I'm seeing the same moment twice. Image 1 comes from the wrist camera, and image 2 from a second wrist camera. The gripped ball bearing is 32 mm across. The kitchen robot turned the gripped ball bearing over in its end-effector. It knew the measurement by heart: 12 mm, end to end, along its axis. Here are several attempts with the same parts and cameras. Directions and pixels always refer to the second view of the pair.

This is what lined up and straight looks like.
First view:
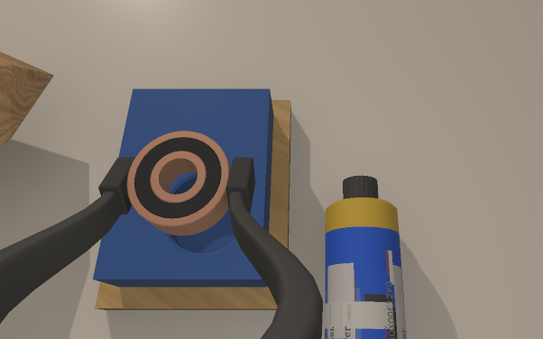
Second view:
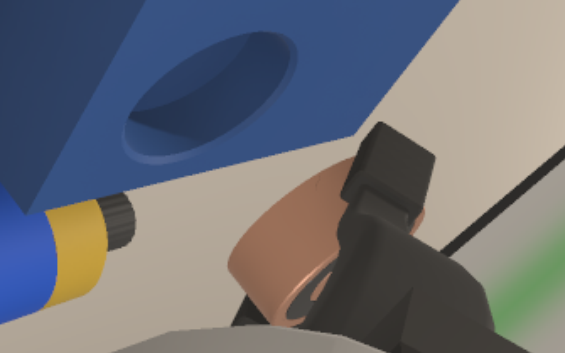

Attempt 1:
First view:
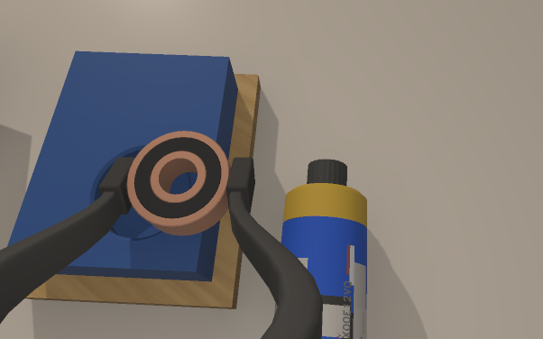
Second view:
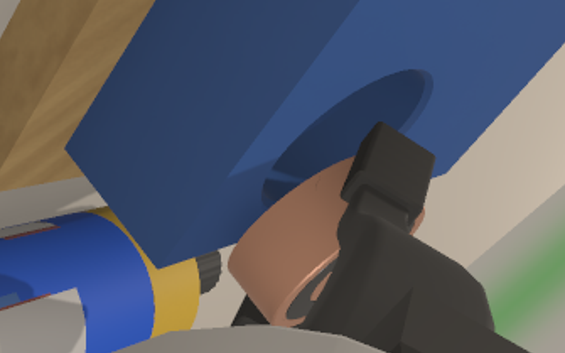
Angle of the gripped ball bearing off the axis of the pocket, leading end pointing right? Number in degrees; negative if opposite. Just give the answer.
0
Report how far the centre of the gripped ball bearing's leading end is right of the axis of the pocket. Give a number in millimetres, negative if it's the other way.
-13.2
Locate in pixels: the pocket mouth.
[352, 141]

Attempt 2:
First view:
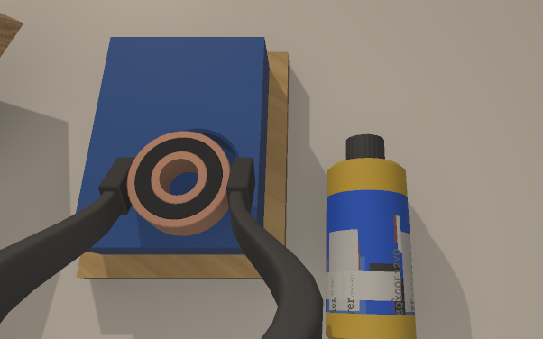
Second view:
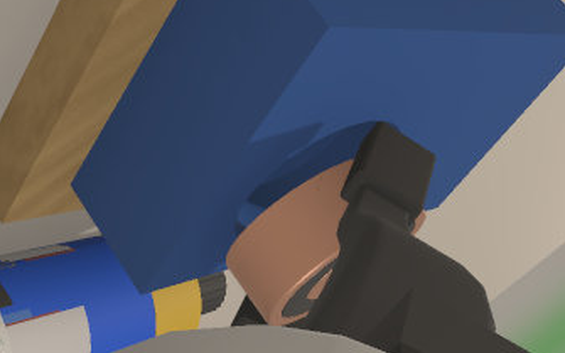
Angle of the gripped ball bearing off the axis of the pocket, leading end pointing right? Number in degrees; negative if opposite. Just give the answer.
0
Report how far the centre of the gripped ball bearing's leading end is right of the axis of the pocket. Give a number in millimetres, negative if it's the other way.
-4.7
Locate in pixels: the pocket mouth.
[322, 183]

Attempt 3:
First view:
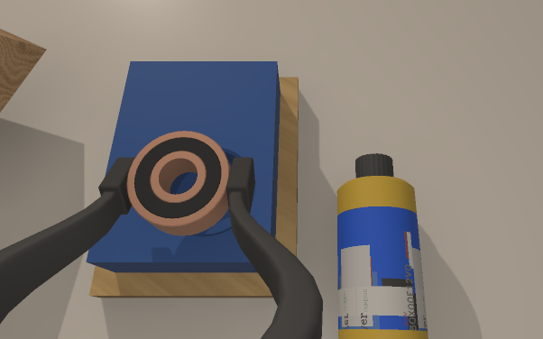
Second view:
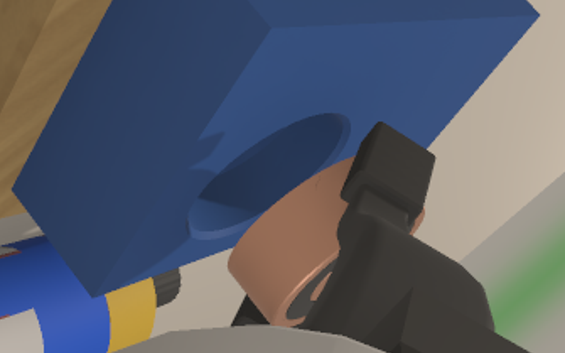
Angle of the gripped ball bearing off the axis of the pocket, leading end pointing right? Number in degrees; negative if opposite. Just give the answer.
0
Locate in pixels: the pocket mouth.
[273, 177]

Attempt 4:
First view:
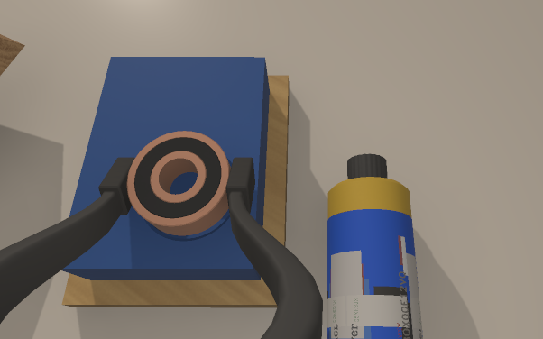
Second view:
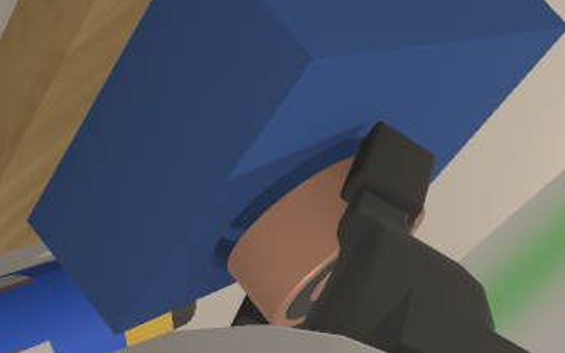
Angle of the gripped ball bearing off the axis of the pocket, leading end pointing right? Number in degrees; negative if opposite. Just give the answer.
1
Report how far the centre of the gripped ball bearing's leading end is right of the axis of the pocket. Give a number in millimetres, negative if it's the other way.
-0.1
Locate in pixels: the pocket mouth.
[301, 203]
